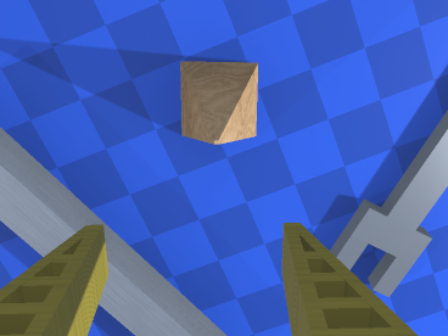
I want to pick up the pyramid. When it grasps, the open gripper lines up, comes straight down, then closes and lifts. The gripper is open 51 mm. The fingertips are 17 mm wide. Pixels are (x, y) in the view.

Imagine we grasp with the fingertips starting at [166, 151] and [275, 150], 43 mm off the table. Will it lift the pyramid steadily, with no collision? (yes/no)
yes
